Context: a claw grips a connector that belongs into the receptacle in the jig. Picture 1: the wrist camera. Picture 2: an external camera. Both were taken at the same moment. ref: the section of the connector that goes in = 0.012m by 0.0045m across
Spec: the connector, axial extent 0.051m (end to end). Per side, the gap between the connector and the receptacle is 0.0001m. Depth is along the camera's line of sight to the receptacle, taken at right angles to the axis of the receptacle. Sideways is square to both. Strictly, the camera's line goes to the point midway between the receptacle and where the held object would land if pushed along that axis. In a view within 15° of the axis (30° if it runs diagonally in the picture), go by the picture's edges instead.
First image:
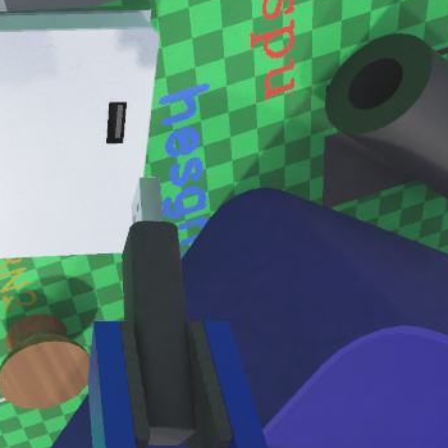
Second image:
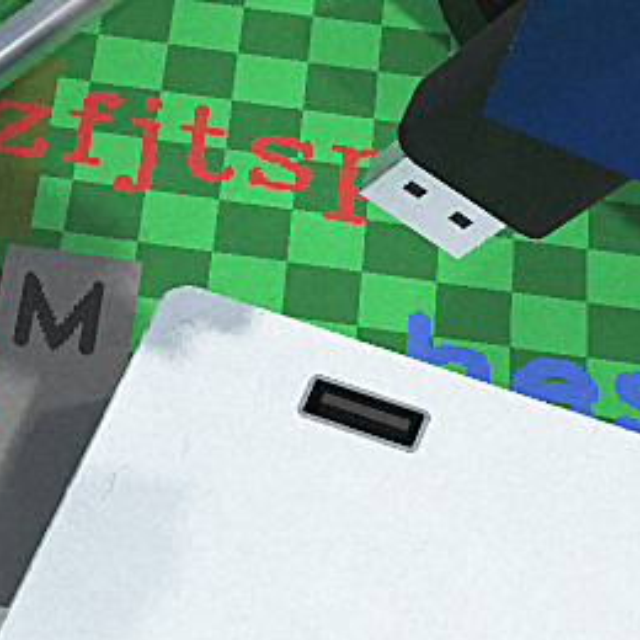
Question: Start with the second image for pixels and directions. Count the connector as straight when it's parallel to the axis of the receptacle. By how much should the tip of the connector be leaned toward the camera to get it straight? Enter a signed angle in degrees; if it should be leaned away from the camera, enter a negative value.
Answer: 11°
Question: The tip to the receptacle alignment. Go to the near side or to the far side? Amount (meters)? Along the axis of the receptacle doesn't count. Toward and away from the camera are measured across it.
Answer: far side, 0.0001 m
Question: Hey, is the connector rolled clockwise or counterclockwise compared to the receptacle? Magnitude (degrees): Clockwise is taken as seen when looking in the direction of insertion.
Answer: 0 degrees
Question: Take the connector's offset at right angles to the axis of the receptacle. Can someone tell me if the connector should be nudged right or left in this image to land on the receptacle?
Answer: It should be nudged left.
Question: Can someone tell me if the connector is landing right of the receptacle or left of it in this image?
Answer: It's landing right of it.
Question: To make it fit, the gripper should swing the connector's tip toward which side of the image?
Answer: Right
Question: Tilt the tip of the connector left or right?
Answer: Right
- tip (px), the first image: (145, 191)
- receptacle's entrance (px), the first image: (116, 123)
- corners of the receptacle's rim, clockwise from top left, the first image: (109, 101), (126, 101), (123, 143), (106, 143)
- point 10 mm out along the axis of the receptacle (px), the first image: (123, 139)
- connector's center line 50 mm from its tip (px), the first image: (160, 432)
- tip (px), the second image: (415, 209)
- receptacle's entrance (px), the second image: (363, 413)
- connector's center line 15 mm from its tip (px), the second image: (499, 147)
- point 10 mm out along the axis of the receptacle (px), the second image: (375, 356)
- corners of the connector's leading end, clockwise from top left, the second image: (372, 156), (473, 224), (458, 261), (356, 193)
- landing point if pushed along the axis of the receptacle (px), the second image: (371, 415)
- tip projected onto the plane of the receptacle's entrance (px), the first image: (116, 126)
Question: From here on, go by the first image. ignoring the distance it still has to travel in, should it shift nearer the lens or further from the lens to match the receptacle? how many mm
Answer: nearer the lens, 0.8 mm
